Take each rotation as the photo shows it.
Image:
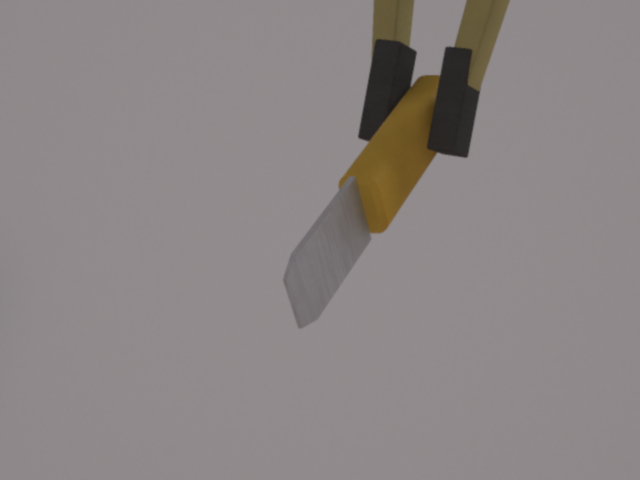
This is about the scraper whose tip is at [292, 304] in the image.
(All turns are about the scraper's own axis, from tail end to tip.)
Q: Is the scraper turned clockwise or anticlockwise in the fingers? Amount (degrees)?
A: anticlockwise, 8°

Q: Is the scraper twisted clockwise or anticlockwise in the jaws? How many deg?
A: anticlockwise, 8°
